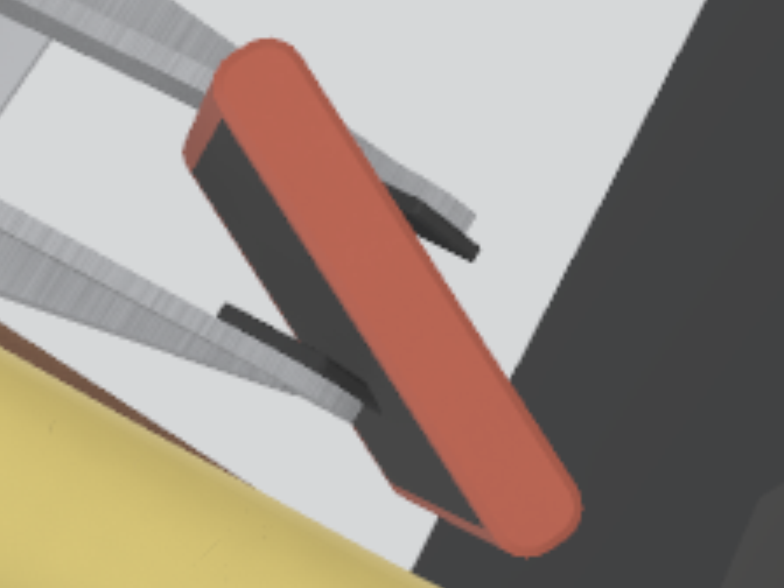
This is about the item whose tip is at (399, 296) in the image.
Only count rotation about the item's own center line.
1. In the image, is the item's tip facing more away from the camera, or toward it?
toward
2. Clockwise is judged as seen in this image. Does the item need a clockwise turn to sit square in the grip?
no
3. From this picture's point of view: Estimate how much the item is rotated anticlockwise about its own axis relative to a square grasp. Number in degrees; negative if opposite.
-26.1
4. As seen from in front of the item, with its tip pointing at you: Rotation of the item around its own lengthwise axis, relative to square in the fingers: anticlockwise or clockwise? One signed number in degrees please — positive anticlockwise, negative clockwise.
-26.1
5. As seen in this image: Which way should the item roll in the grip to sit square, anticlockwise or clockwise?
anticlockwise
